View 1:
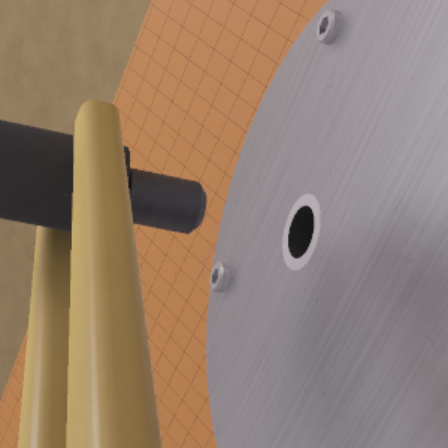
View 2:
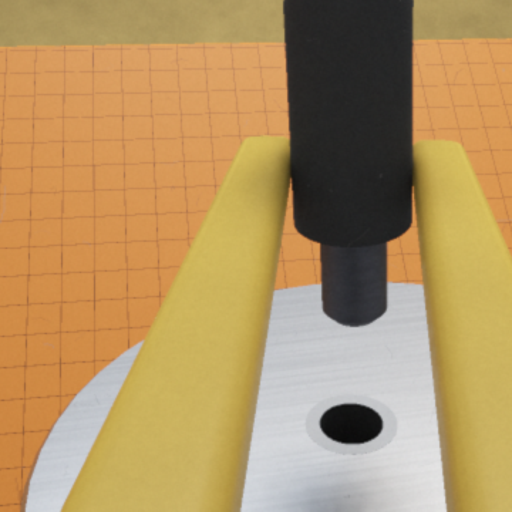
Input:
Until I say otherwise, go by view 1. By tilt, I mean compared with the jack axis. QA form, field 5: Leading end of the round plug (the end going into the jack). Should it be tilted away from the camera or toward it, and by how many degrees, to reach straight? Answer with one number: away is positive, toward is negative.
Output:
3°
